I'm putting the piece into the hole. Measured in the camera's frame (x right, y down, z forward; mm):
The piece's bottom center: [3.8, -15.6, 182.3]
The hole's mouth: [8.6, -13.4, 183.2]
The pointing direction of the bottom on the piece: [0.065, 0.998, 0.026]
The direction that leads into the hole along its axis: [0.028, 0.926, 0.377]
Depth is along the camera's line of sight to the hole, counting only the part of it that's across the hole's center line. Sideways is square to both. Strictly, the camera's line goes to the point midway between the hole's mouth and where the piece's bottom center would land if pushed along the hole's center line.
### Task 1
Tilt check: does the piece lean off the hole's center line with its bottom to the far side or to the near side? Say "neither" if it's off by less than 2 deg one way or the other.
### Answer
near side
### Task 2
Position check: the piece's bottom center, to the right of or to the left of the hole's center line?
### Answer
left
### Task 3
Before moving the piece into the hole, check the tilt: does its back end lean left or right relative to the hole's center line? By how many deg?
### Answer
2.7 deg left
